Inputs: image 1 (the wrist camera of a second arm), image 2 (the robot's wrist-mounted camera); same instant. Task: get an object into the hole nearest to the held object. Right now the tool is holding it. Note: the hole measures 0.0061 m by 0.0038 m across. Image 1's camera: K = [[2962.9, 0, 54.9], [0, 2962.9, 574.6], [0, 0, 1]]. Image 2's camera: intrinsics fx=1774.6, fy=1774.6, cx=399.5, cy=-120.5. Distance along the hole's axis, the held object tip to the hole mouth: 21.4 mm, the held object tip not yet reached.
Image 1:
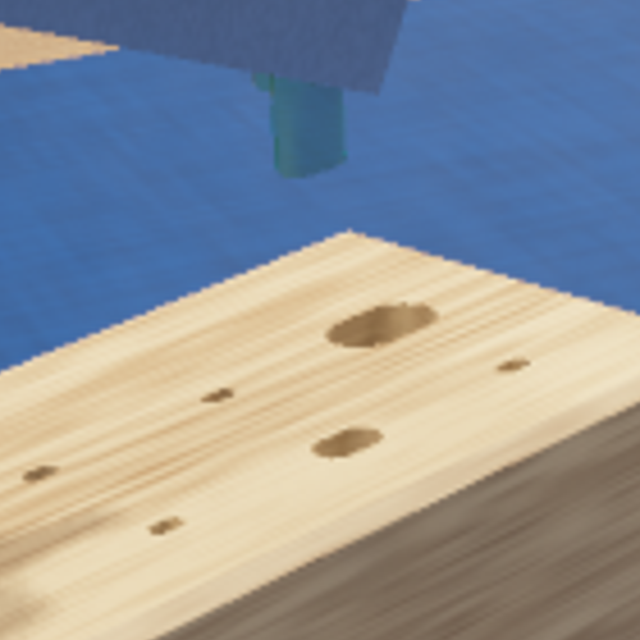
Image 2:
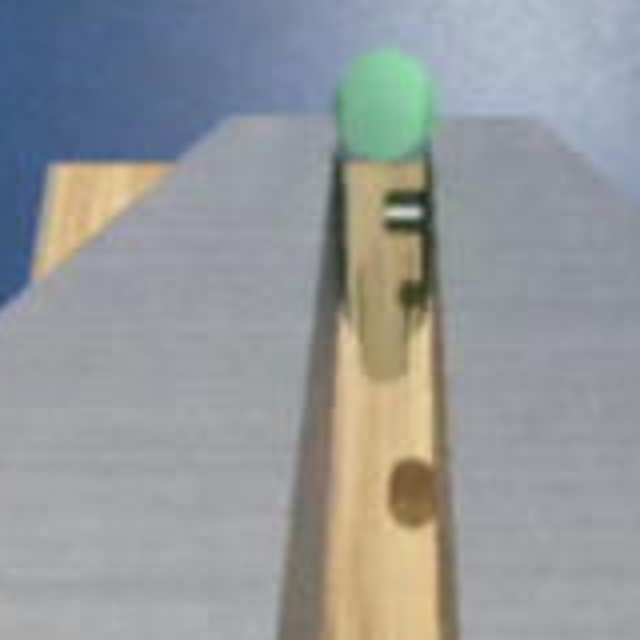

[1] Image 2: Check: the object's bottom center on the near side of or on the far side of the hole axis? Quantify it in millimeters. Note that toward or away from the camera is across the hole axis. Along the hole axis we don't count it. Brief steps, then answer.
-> Image 2: bottom at (385, 349), hole at (412, 492)
Image 1: bottom at (311, 166), hole at (347, 442)
Let g be the gap along the axis, d the offset away from image 2's camera, and s the offset to the right in image 2
s ≈ -2.0 mm
In image 2 it looks 9.6 mm out along the axis: 0.45 g + 0.89 d + 0.01 s = 9.6
In image 1 it looks 20.1 mm out along the axis: 0.91 g + 0.28 d - 0.3 s = 20.1
Solving: g = 21.4 mm, d = 0.0 mm
So: 0.0 mm
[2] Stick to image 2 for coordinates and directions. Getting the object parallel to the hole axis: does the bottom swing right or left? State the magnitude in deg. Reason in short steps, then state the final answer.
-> Bottom at (385, 349)
20 mm back along its center line: (383, 179)
If it were straight, that would be at (383, 179)
The difference has a component of 0.0 px left
At about 15.84 px/mm, that's 0.0 / 15.84 = 0.0 mm
Its upper end leans asin(0.0 / 20) = 0° that way
So: 0°
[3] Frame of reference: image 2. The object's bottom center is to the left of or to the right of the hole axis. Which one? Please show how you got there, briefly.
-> Bottom at (385, 349), hole at (412, 492)
Gap along the axis ≈ 21.4 mm
Pushed straight in, it lands at (386, 494)
Its miss has a component of 25.6 px left
Scale that way ≈ 12.6 px/mm
Offset = 25.6 / 12.6 = 2.0 mm
So: Left
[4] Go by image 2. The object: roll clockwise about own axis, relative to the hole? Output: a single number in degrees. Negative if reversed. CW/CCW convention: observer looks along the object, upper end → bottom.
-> +1
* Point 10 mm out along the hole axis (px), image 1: (340, 318)
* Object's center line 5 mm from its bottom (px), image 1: (307, 99)
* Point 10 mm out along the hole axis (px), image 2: (413, 429)
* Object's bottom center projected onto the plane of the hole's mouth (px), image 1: (327, 436)
